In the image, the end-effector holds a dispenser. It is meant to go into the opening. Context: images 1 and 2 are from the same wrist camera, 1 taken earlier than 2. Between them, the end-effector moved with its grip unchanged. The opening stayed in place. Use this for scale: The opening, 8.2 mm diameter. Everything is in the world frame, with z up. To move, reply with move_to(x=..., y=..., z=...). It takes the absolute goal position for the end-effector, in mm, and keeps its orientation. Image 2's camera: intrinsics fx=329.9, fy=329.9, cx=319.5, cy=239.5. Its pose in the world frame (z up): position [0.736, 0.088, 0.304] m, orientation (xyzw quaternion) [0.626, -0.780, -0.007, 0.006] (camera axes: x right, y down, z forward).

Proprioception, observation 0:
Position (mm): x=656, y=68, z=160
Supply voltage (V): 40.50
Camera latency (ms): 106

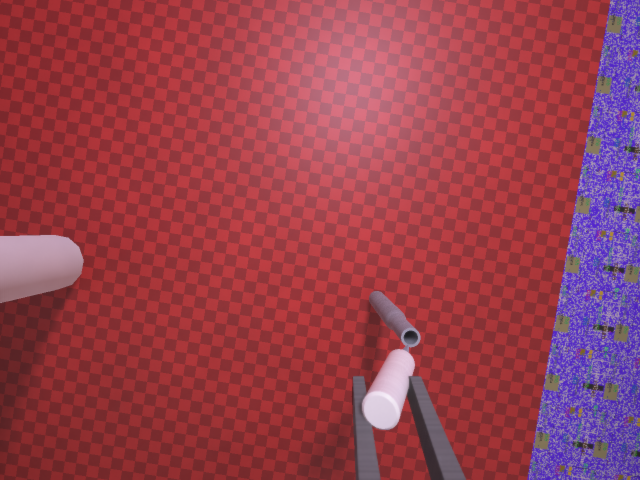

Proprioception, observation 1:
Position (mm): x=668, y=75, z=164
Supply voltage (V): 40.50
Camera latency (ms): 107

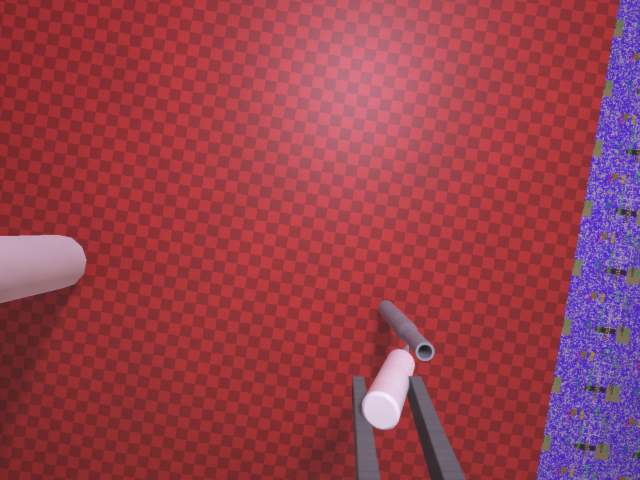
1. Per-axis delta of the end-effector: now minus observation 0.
x=12, y=7, z=4
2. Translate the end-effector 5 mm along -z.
move_to(x=668, y=75, z=159)
